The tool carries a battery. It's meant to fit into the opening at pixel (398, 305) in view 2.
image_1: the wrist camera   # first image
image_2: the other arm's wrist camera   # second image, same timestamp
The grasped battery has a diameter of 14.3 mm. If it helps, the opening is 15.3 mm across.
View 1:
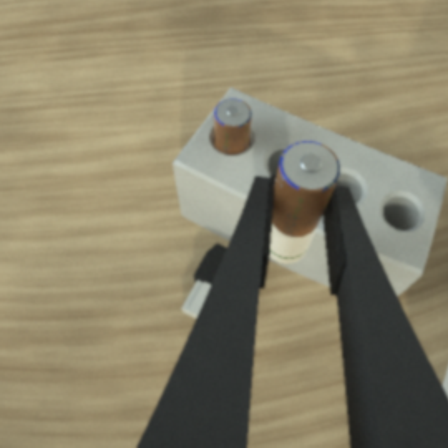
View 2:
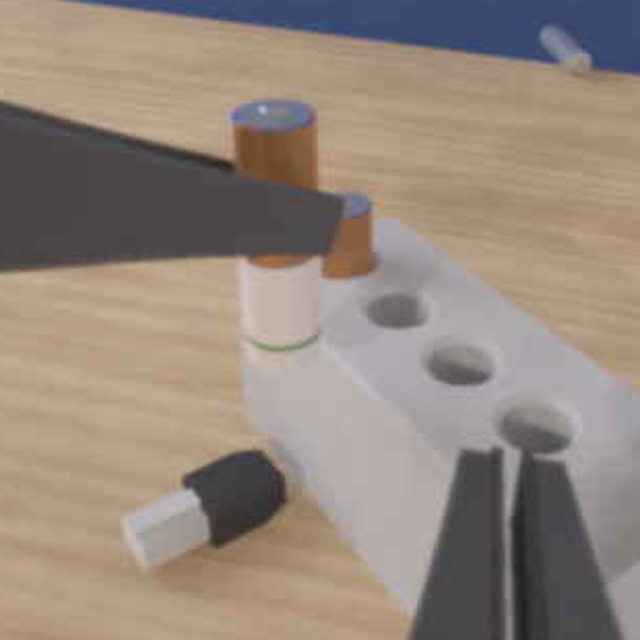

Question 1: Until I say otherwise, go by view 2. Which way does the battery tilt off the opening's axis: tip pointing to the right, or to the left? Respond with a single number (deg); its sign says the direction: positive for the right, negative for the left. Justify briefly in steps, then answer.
Tip at x=285, y=349
50 mm back along its center line: x=274, y=113
If it were straight, that would be at x=276, y=111
The difference has a component of 1.4 px to the left
At about 5.98 px/mm, that's 1.4 / 5.98 = 0.2 mm
Its upper end leans asin(0.2 / 50) = 0° that way
Answer: 0

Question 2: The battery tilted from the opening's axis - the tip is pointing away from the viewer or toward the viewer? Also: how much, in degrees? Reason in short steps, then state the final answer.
Tip at x=285, y=349
50 mm back along its center line: x=274, y=113
If it were straight, that would be at x=276, y=111
The difference has a component of 1.1 px toward the viewer
At about 2.22 px/mm, that's 1.1 / 2.22 = 0.5 mm
Its upper end leans asin(0.5 / 50) = 1° that way, so its tip points away from the viewer
Answer: Away, 1°

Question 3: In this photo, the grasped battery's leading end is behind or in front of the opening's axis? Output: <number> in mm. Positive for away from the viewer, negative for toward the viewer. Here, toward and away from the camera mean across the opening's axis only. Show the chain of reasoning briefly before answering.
View 2: tip at x=285, y=349, opening at x=398, y=305
View 1: tip at x=285, y=243, opening at x=287, y=162
Let g be the gap along the axis, d the offset away from view 2's camera, and s the offset to the right in view 2
s ≈ -23.9 mm
In view 2 it looks -8.7 mm out along the axis: 0.83 g + 0.55 d + 0.04 s = -8.7
In view 1 it looks 5.3 mm across the axis (right is positive): -0.7 d + 0.71 s = 5.3
Solving: g = 11.8 mm, d = -31.8 mm
Answer: -31.8

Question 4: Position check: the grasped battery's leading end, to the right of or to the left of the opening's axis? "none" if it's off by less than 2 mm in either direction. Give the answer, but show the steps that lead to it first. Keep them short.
Tip at x=285, y=349, opening at x=398, y=305
Gap along the axis ≈ 11.7 mm
Pushed straight in, it lands at x=287, y=397
Its miss has a component of 111.2 px to the left
Scale that way ≈ 4.65 px/mm
Offset = 111.2 / 4.65 = 23.9 mm
Answer: Left

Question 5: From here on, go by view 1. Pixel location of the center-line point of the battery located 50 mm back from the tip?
x=310, y=164

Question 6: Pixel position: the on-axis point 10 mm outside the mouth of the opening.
x=290, y=148

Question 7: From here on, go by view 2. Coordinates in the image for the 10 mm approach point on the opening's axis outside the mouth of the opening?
x=399, y=269

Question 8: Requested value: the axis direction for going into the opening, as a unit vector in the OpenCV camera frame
[-0.07, 0.90, 0.43]

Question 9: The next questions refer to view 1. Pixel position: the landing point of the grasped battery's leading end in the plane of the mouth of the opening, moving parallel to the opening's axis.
x=282, y=256
